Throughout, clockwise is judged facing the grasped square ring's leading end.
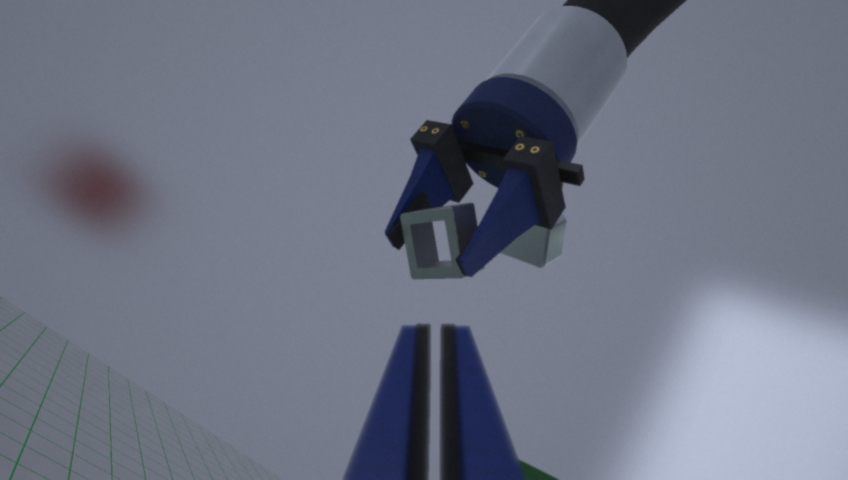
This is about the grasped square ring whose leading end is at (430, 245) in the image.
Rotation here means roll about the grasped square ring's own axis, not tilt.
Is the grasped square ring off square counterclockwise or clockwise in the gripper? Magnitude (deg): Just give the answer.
Counterclockwise, 20.1°

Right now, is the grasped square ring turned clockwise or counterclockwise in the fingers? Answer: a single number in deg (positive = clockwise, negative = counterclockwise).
-20.1
